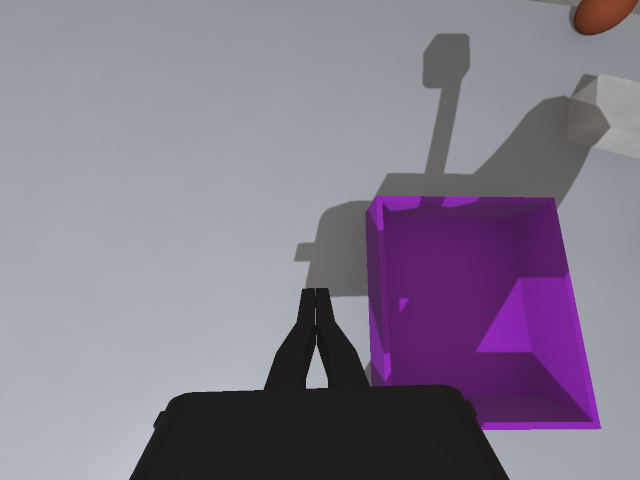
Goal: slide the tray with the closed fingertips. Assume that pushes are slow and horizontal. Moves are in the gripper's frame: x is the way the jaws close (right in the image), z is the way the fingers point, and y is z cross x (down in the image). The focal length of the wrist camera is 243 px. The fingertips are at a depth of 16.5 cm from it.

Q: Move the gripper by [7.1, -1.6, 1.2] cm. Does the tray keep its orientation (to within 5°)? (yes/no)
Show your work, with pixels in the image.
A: The push goes from [315, 299] to [416, 268].
In the image, it goes mostly right.
The center of mass is at [456, 300]. Projected to the push's height, it's at [473, 302].
The push's line passes above the center of mass.
Pushing right, above the center of mass, turns it clockwise.
Answer: no

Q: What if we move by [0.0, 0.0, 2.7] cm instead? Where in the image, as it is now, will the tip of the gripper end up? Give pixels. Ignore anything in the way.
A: [315, 277]

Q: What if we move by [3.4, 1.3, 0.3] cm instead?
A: [363, 310]

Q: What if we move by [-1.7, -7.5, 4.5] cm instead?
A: [289, 174]
